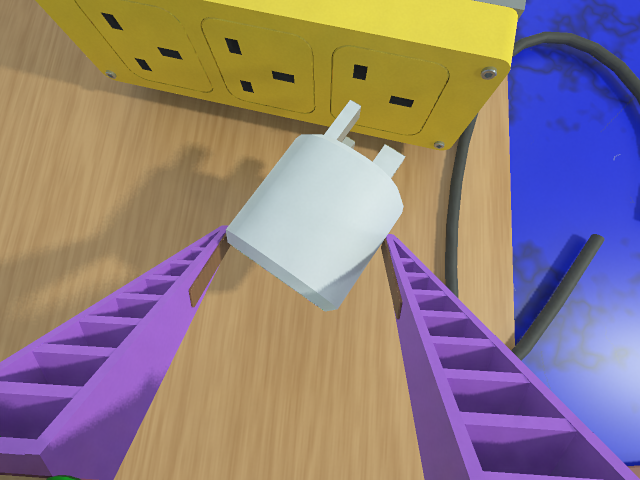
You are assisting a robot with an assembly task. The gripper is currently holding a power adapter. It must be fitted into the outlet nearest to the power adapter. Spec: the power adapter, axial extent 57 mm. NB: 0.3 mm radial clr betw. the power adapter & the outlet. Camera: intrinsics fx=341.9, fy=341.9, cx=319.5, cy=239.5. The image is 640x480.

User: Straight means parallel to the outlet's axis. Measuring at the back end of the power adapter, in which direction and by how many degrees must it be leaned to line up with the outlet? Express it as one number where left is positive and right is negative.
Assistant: -21°

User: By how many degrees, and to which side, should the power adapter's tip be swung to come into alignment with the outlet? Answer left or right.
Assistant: 21 degrees, left

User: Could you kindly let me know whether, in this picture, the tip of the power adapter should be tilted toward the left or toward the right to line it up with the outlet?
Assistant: The tip should be tilted toward the left.

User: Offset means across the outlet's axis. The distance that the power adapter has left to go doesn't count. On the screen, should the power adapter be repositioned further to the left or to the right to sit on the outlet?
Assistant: It should be repositioned further to the left.

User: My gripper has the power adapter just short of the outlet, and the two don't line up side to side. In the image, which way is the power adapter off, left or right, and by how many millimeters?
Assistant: Right, 2 mm

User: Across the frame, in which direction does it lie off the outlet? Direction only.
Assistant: right

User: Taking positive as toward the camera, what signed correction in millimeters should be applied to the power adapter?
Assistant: -7 mm

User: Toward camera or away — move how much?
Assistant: 7 mm away from the camera.

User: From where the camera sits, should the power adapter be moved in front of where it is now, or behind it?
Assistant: behind
